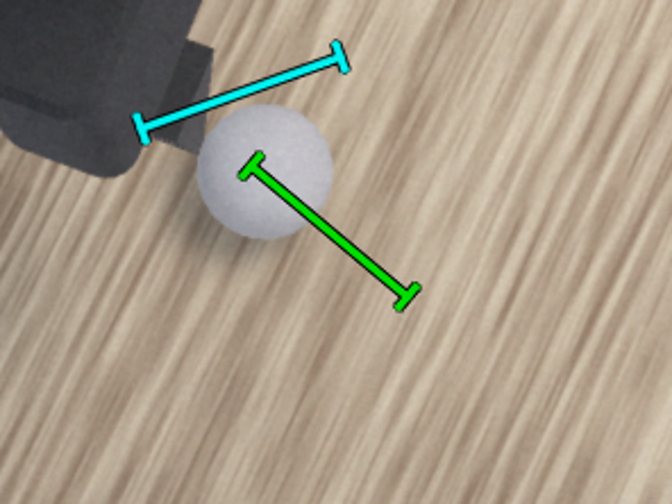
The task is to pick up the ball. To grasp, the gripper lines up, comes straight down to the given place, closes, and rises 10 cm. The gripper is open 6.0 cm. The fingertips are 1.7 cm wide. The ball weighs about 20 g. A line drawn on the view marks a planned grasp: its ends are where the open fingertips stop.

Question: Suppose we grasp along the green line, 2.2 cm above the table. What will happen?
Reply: A finger hits the ball on the way in.
